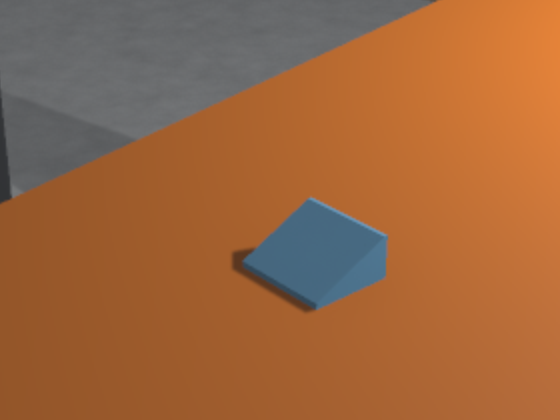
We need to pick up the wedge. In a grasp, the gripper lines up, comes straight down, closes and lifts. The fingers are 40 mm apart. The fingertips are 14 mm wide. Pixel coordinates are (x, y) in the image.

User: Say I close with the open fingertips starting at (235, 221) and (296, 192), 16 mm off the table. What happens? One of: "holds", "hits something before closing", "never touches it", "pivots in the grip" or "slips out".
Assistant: never touches it
